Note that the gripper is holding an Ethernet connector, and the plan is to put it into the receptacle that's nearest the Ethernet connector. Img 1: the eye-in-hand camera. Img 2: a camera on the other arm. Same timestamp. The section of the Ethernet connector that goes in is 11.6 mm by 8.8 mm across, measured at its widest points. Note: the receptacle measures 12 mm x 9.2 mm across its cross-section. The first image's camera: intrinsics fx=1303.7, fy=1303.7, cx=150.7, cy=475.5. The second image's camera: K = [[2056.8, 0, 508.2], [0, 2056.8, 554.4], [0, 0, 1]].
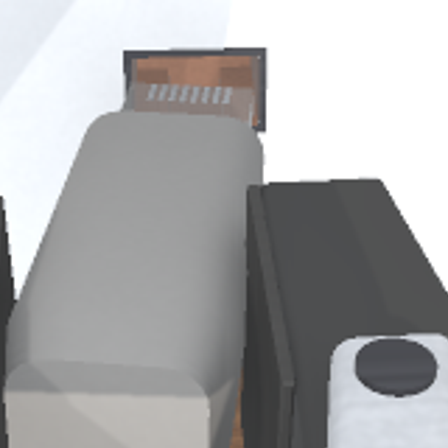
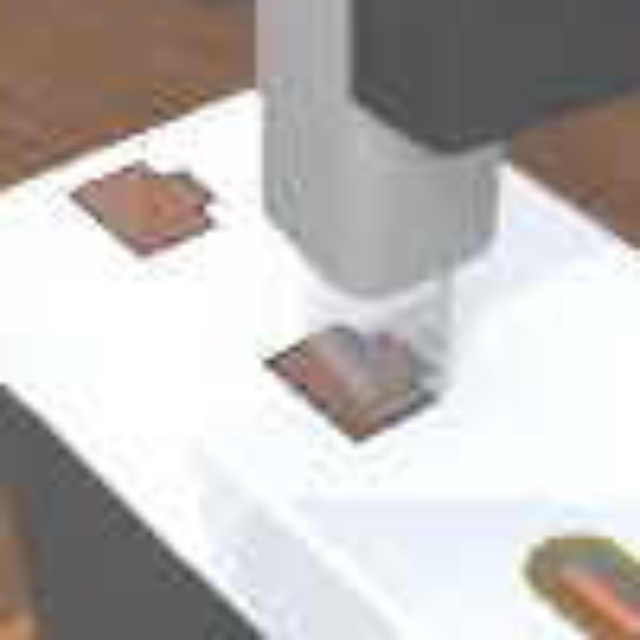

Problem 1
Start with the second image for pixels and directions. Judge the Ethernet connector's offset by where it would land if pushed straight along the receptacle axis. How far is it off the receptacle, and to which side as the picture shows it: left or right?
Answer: 2 mm to the right
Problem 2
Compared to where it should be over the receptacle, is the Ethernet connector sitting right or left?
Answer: right
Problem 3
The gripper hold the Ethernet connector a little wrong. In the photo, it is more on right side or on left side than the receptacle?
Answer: Right side
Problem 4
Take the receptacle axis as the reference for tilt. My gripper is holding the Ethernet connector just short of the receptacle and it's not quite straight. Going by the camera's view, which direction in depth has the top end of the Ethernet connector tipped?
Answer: Toward the camera
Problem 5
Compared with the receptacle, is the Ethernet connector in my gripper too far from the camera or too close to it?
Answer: It's too far from the camera.
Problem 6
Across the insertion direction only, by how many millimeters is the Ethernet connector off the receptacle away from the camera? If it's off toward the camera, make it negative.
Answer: +1 mm
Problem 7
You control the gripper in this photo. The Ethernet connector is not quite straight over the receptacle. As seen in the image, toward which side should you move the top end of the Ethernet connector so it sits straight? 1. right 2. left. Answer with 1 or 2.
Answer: 2
